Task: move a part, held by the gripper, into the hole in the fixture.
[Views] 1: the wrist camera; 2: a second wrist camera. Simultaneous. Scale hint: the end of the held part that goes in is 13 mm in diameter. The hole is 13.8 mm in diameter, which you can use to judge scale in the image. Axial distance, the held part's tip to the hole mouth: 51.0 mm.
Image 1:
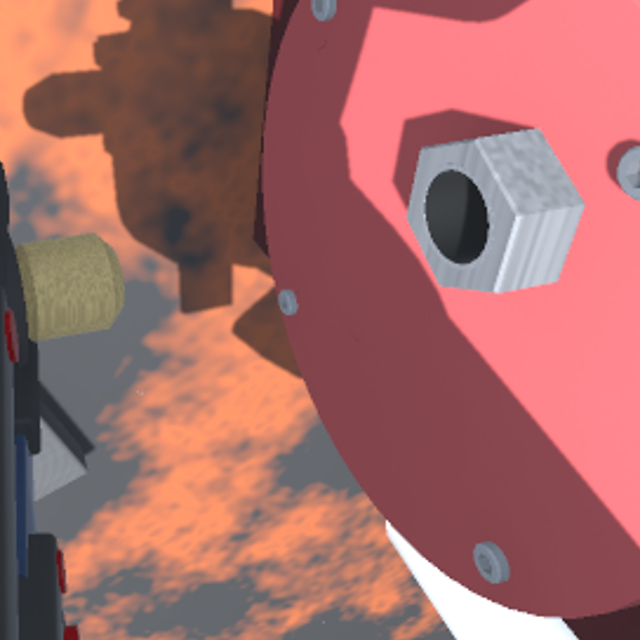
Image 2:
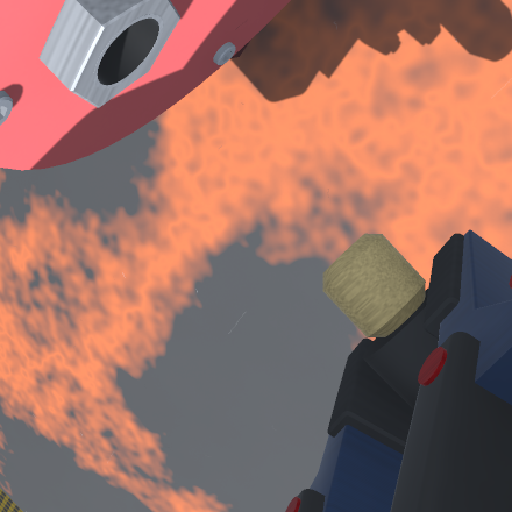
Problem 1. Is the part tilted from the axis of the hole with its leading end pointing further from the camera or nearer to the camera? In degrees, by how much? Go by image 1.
Further, 5°
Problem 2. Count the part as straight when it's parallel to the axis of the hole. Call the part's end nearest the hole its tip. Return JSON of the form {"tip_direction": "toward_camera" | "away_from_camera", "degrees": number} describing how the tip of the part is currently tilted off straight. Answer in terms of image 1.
{"tip_direction": "away_from_camera", "degrees": 5}
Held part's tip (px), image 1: (112, 278)
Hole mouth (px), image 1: (455, 217)
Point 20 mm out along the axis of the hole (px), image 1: (325, 240)
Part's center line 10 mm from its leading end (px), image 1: (41, 290)
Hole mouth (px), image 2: (128, 51)
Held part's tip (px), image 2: (344, 253)
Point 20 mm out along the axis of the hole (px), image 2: (205, 125)
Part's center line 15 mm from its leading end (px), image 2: (408, 321)
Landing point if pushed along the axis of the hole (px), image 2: (127, 53)
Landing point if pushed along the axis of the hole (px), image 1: (456, 216)
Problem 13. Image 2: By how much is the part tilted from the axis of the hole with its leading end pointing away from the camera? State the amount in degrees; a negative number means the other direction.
1
